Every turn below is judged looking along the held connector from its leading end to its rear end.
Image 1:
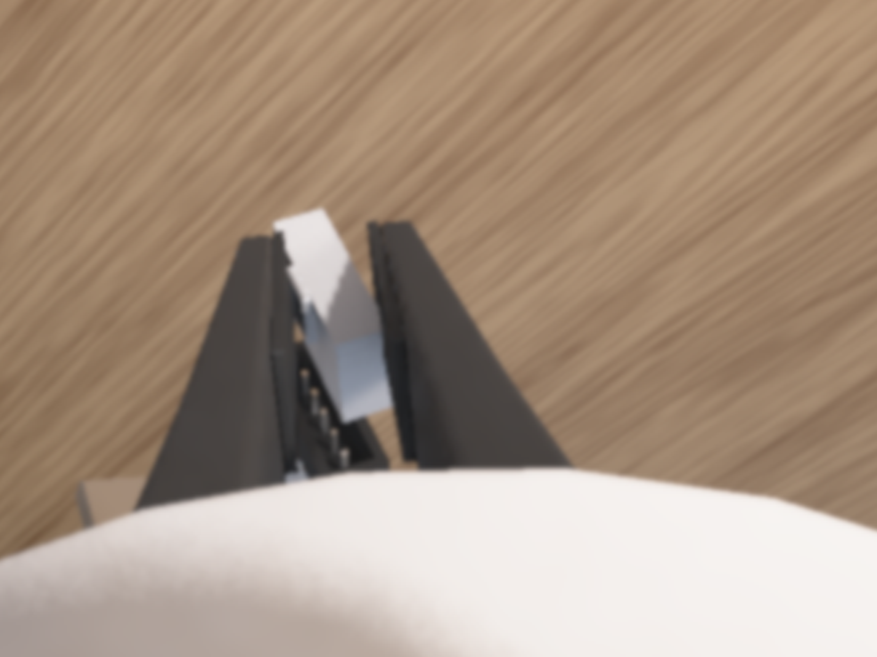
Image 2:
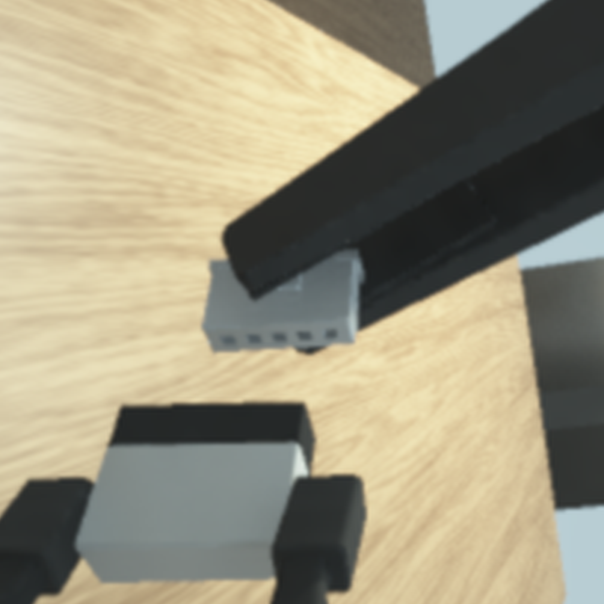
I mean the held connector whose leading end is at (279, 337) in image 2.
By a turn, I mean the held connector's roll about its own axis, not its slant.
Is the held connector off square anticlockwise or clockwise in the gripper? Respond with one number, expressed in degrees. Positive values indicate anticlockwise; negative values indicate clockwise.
-15
